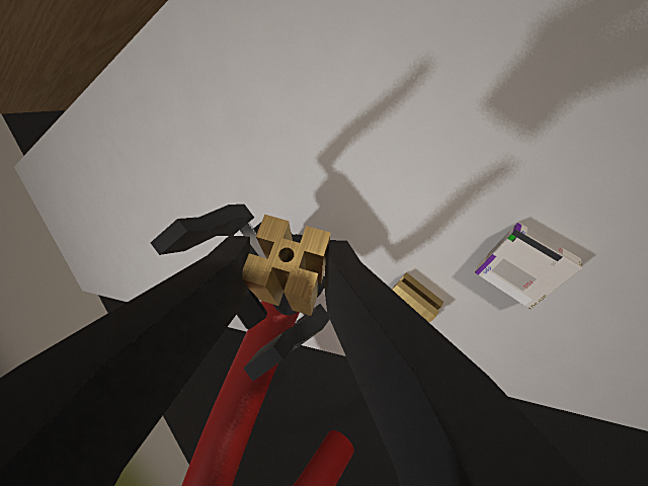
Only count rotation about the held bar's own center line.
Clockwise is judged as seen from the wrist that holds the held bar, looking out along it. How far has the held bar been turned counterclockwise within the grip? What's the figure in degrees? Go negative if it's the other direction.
-15
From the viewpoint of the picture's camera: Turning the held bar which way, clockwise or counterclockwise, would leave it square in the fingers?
Counterclockwise
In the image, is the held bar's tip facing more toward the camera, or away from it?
Away
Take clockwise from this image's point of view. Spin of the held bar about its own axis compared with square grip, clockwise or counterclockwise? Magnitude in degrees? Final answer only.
15 degrees clockwise
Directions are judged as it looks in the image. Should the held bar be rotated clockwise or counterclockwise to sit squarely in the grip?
Counterclockwise
